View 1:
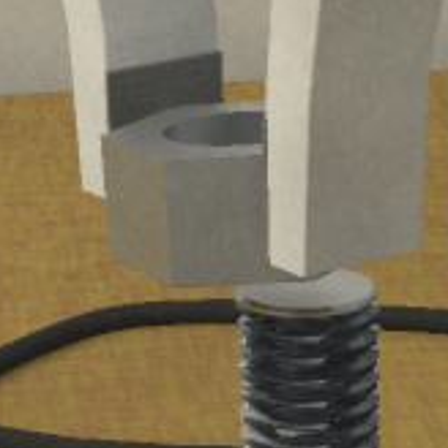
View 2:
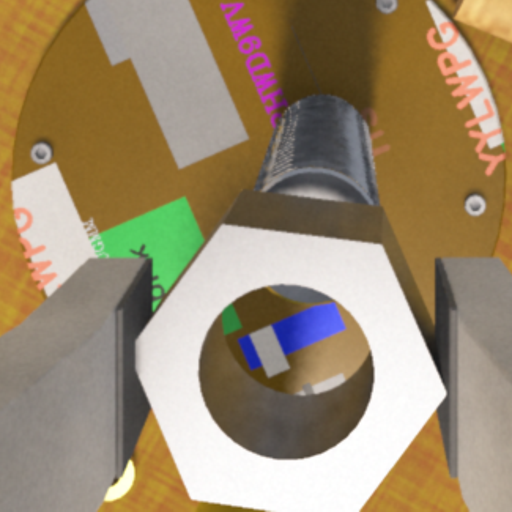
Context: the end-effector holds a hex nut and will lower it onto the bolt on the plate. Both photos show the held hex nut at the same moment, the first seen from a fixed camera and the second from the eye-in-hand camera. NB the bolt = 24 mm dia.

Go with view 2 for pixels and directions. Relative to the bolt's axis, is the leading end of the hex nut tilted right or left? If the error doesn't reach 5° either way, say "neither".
neither
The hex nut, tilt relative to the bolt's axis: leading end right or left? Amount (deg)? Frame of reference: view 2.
3° right
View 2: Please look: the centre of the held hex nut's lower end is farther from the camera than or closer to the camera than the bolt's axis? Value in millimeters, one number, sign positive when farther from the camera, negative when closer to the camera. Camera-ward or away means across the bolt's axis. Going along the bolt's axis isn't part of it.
10.6
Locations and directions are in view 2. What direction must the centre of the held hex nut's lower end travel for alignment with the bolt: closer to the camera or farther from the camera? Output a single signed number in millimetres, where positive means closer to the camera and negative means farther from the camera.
10.6
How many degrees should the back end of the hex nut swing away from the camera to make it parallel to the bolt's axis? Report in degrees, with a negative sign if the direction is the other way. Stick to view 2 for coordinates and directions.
0
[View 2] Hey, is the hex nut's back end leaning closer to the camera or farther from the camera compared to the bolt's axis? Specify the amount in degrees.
0°
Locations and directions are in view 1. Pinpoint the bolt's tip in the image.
(307, 287)
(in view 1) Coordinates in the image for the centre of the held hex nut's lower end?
(246, 252)
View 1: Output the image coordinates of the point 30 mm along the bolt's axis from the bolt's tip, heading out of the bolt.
(303, 107)
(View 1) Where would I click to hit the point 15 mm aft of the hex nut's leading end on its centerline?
(241, 161)
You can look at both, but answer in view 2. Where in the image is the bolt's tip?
(312, 237)
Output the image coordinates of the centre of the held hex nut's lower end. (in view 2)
(299, 317)
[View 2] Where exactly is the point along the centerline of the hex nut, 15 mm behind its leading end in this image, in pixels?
(289, 356)
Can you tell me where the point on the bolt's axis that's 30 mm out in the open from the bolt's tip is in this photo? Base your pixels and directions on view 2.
(306, 301)
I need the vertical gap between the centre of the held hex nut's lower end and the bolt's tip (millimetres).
7.6
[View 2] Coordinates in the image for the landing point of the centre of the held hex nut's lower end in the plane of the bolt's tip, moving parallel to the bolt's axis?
(301, 300)
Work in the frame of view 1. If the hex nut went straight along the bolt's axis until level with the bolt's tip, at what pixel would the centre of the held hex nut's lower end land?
(248, 297)
